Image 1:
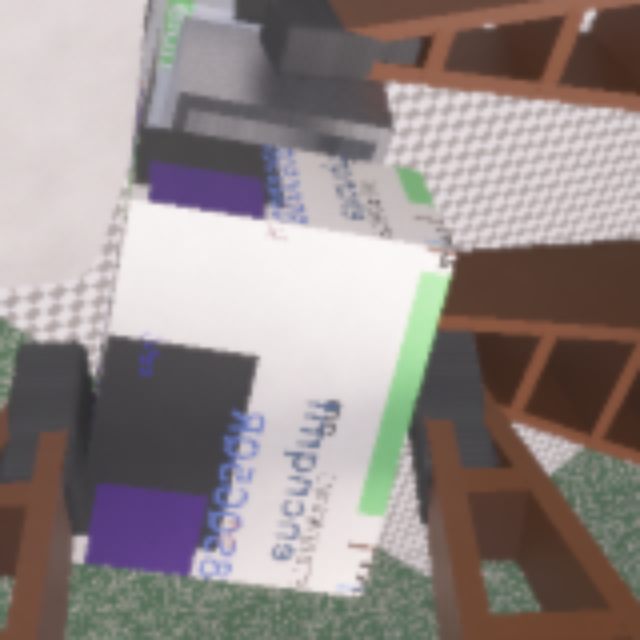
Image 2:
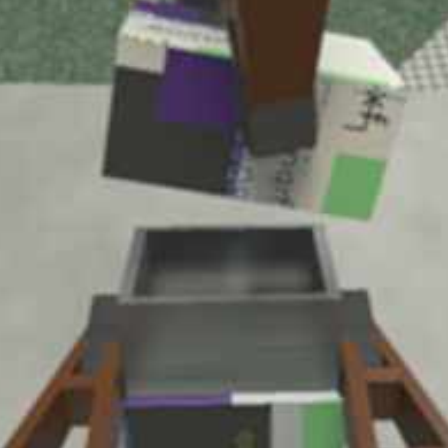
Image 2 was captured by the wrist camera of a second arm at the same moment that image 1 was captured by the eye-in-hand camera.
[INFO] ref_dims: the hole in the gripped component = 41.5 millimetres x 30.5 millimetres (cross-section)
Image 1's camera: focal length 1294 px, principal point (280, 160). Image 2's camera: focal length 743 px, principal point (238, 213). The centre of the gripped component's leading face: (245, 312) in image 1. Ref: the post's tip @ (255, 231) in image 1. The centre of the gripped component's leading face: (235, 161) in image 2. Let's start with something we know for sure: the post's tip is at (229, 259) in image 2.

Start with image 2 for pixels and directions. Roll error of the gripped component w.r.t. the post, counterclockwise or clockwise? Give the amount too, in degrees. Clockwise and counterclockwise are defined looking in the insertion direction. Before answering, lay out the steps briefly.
Across its leading end, its midline runs from (113, 140) to (352, 181)
Matched to the post, that would run from (113, 139) to (352, 182)
So it's rolled about 1° counterclockwise
Answer: Counterclockwise, 1°
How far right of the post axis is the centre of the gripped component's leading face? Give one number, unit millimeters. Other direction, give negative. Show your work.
Leading end at (235, 161), post at (229, 259)
Gap along the axis ≈ 20.0 mm
Pushed straight on, it lands at (237, 253)
Its miss has a component of 8.0 px right
Scale that way ≈ 5.01 px/mm
Offset = 8.0 / 5.01 = 1.6 mm
Answer: +1.6
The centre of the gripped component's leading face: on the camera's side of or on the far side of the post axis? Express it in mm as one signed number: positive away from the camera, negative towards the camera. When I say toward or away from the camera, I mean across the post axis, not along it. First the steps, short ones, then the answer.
Image 2: leading end at (235, 161), post at (229, 259)
Image 1: leading end at (245, 312), post at (255, 231)
Let g be the gap along the axis, d the offset away from image 2's camera, and s the offset to the right in image 2
s ≈ 1.6 mm
In image 2 it looks 18.3 mm out along the axis: 0.86 g + 0.51 d = 18.3
In image 1 it looks -1.7 mm across the axis (right is positive): -0.97 d + 0.24 s = -1.7
Solving: g = 20.0 mm, d = 2.1 mm
Answer: +2.1
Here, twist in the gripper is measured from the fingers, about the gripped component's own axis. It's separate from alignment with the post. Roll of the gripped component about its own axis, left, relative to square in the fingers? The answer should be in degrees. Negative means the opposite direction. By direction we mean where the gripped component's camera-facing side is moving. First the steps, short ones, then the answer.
Across its leading end, its midline runs from (113, 140) to (352, 181)
Square in the fingers, that would run from (113, 150) to (345, 171)
So it's rolled about 13° left
Answer: +13
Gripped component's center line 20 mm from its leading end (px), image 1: (253, 395)
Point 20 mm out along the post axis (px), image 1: (259, 324)
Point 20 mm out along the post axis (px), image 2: (226, 166)
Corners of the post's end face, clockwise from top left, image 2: (135, 226), (323, 222), (341, 298), (116, 303)
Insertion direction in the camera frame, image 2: [0.02, 0.89, 0.45]
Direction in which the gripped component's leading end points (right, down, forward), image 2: [-0.19, 0.89, 0.42]
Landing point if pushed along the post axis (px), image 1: (243, 219)
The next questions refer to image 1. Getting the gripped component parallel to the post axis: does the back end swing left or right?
Left
